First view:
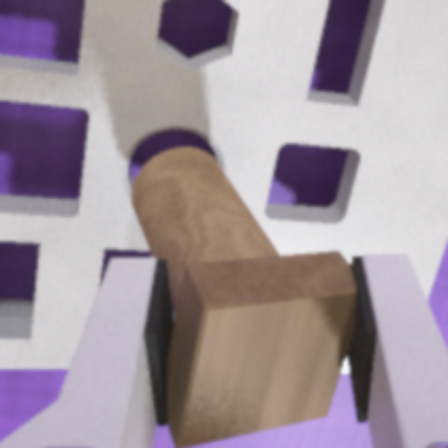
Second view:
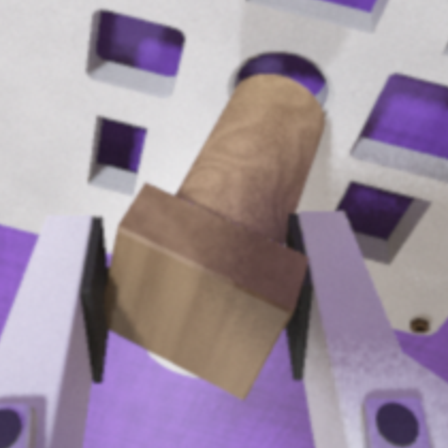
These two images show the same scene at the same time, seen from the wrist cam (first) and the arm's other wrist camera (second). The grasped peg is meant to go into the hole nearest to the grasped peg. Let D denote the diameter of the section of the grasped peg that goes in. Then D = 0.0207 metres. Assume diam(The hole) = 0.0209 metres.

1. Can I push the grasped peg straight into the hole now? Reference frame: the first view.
Not yet. Tilt the grasped peg's back end 12° to the left and 5° nearer to the camera, pivoting on its tip. Then push it straight in.
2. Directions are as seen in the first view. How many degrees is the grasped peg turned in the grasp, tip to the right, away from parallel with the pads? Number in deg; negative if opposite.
-22
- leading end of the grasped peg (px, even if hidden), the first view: (175, 185)
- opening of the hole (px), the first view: (174, 173)
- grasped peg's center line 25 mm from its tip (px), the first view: (212, 254)
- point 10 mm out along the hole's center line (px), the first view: (176, 195)
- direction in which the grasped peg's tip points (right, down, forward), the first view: [-0.38, -0.38, 0.84]
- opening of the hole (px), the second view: (280, 93)
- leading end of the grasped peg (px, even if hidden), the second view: (278, 110)
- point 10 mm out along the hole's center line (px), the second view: (277, 124)
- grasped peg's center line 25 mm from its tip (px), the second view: (242, 189)
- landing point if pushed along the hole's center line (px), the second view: (280, 93)
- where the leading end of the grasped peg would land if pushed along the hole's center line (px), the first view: (174, 173)
